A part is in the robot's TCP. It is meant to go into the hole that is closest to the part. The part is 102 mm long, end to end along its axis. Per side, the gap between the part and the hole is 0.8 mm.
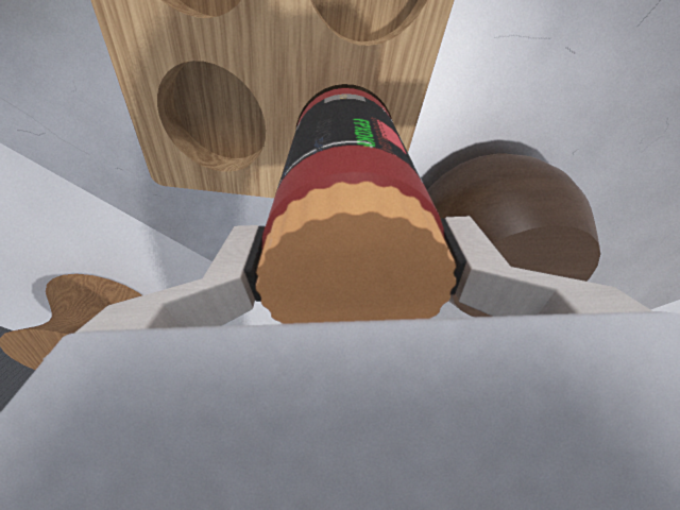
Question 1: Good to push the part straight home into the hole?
Yes. It's lined up and straight, so slide it straight in.
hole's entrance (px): [344, 140]
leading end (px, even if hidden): [344, 142]
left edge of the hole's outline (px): [296, 145]
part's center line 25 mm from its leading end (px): [346, 162]
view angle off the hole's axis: 20°
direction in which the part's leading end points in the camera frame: [-0.01, -0.66, 0.75]
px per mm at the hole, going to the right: 1.9
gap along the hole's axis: 3.0 mm
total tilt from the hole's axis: 0°
